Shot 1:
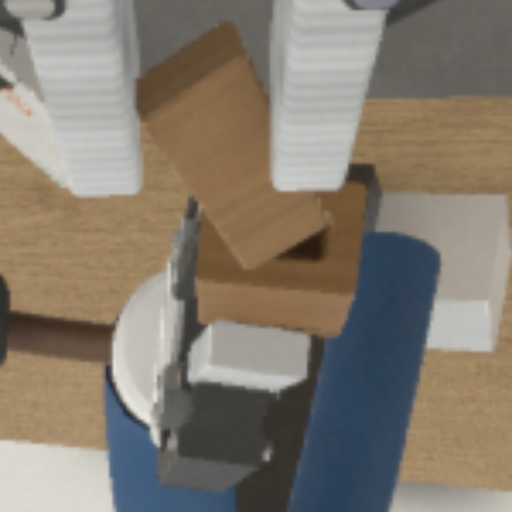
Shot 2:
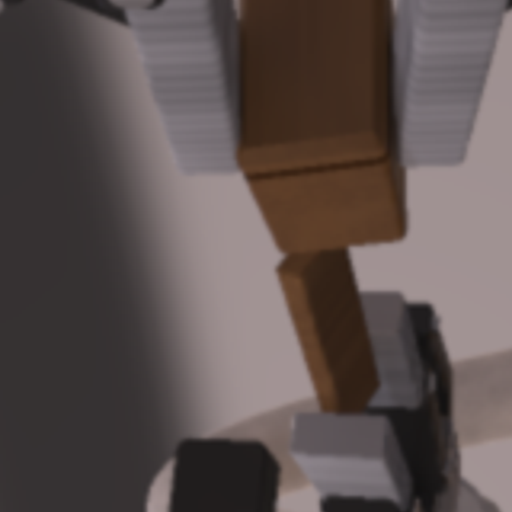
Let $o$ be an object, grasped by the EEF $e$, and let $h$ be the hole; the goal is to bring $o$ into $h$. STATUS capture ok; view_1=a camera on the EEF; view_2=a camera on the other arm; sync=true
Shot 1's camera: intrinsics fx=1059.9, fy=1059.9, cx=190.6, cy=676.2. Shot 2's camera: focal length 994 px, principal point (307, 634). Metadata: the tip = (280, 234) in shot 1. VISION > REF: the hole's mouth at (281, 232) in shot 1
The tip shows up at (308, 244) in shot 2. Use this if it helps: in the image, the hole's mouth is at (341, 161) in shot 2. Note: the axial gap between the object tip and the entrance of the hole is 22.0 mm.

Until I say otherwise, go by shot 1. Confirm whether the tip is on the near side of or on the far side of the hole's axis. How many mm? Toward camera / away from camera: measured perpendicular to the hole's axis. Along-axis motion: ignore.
10.0 mm to the near side

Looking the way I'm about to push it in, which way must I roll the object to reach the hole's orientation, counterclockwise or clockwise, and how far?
Clockwise, 29°.

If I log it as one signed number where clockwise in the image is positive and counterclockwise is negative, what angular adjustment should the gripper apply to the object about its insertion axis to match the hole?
29°

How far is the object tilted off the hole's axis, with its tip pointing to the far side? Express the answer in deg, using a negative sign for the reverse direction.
-1

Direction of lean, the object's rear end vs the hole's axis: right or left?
left

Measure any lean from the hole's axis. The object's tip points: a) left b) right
b

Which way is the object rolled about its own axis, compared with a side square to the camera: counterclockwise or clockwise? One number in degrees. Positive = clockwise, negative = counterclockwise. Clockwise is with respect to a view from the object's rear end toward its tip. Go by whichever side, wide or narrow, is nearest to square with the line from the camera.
+5

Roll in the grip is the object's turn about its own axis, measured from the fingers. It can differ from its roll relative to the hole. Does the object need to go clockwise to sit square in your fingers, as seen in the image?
Yes

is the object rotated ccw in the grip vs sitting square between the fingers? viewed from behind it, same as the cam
yes
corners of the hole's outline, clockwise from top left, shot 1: (236, 205), (330, 214), (325, 259), (231, 250)
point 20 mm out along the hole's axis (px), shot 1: (288, 178)
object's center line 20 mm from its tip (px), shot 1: (242, 169)
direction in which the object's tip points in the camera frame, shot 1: [0.35, 0.07, 0.93]
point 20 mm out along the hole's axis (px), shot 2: (362, 230)
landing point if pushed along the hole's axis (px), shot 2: (278, 171)
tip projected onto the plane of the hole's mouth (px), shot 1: (273, 287)
